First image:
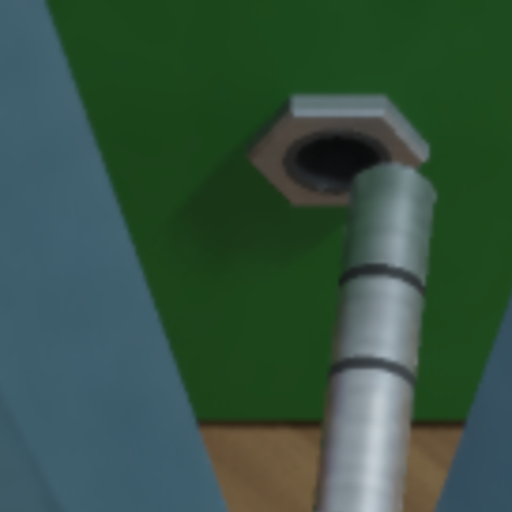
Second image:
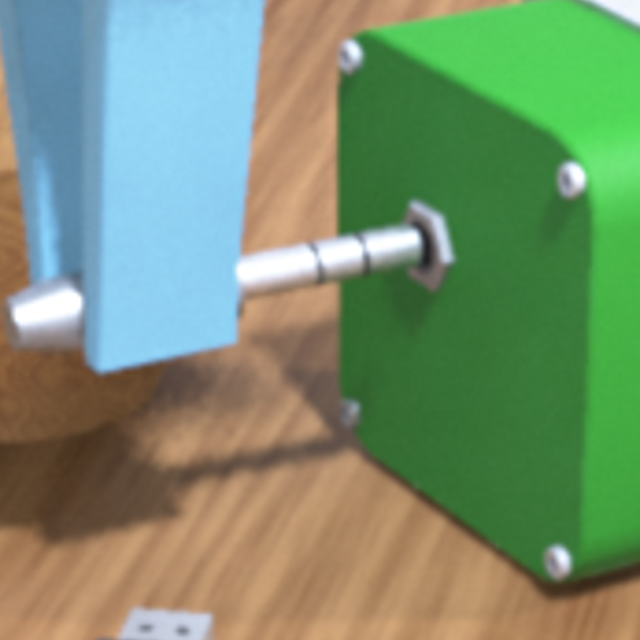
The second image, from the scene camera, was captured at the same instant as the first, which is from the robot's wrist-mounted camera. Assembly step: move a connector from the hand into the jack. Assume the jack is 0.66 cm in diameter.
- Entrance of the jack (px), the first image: [337, 162]
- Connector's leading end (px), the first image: [393, 180]
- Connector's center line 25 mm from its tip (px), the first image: [360, 483]
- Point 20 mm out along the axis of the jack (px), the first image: [337, 394]
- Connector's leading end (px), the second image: [415, 244]
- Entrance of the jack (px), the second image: [420, 247]
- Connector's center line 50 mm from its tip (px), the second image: [101, 307]
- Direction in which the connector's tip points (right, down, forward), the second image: [0.89, -0.24, 0.38]
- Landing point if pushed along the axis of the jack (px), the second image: [435, 240]
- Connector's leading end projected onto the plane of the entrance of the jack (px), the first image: [392, 141]

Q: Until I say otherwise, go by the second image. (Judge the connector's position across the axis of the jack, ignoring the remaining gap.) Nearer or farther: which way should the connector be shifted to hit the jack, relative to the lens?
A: Farther

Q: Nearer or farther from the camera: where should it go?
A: farther

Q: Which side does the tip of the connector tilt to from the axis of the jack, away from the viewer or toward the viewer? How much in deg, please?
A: Toward, 6.2°

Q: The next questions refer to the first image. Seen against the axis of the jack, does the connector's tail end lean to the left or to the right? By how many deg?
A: Left, 5.9°

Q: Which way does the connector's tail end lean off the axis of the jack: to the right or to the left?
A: Left
